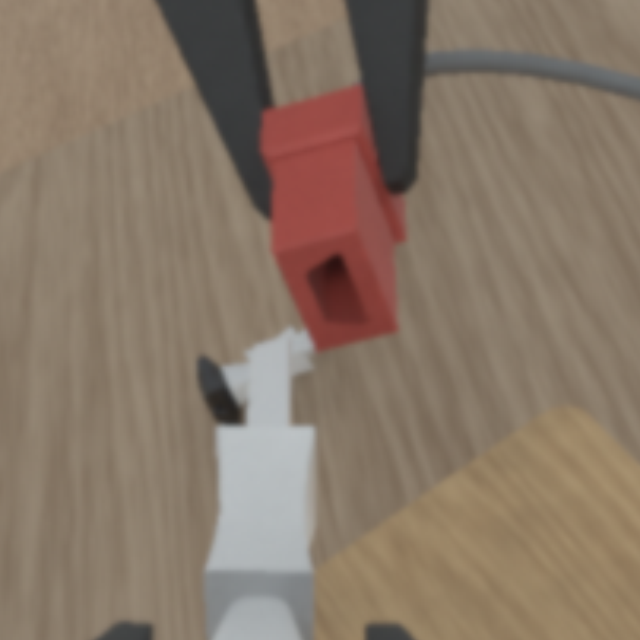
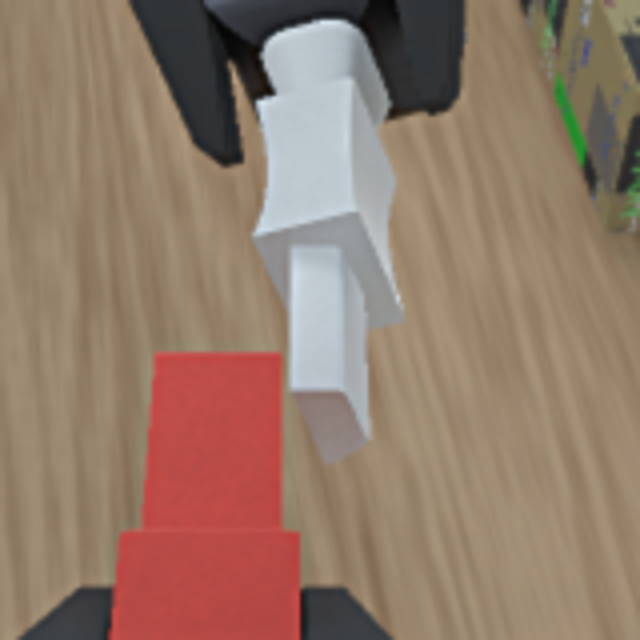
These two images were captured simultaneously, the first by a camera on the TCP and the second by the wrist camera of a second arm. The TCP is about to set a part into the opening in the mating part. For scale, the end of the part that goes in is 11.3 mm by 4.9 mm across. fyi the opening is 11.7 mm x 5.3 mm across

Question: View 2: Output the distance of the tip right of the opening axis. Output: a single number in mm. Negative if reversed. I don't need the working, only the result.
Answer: 10.1
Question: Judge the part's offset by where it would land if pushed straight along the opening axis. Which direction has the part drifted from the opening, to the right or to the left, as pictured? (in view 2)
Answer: It has drifted to the right.
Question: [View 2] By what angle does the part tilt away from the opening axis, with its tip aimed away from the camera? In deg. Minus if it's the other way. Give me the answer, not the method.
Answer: 0
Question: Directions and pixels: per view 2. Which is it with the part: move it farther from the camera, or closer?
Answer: Move it closer to the camera, 5.6 mm.
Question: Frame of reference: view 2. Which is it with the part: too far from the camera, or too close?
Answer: Too far from the camera, 5.6 mm.
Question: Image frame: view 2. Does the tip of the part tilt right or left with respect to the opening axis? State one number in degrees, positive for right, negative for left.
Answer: 0
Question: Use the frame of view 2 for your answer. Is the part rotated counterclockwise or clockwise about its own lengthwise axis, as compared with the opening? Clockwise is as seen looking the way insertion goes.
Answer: Clockwise
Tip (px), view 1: (272, 369)
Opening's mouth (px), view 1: (335, 293)
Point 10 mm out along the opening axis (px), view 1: (335, 348)
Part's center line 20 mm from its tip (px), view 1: (266, 493)
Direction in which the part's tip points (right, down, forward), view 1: [-0.01, -0.50, 0.87]
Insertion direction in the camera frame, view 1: [-0.01, -0.50, 0.87]
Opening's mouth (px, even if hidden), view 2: (220, 417)
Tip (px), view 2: (332, 423)
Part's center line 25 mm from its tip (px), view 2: (329, 227)
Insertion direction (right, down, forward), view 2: [0.01, 0.55, -0.84]
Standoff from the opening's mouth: 4.2 mm
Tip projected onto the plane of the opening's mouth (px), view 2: (333, 459)
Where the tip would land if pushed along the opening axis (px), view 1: (273, 346)
